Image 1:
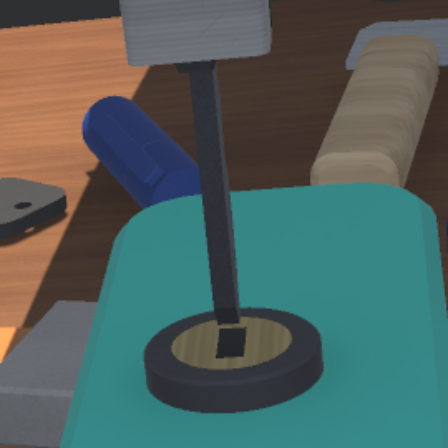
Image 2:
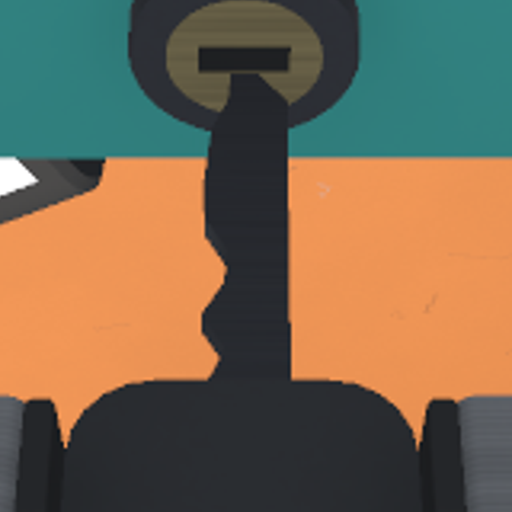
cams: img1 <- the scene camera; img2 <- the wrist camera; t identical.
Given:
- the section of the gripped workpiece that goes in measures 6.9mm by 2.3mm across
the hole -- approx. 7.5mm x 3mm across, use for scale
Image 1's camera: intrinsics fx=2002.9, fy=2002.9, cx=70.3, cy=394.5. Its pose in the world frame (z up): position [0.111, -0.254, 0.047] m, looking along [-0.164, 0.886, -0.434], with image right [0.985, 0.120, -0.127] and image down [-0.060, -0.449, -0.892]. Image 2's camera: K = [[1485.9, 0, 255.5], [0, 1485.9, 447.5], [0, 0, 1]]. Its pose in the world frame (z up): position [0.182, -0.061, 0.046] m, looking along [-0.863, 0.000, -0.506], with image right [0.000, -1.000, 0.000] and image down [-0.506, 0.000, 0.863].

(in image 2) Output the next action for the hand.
It's lined up and straight, so slide it straight in.
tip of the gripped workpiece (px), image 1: [229, 320]
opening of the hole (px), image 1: [231, 342]
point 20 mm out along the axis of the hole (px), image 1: [213, 166]
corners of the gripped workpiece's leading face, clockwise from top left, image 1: [218, 317], [240, 315], [239, 323], [217, 325]
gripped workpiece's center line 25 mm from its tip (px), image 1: [206, 95]
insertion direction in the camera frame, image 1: [0.13, 0.89, 0.43]
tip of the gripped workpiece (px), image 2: [244, 83]
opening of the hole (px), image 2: [244, 59]
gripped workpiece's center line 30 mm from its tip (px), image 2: [242, 395]
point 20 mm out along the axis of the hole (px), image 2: [243, 253]
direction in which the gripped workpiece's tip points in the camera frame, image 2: [0.00, -0.86, 0.51]
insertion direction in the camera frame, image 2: [0.00, -0.86, 0.51]
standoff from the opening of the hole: 2.7 mm
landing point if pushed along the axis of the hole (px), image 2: [244, 59]
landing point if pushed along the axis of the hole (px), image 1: [231, 342]
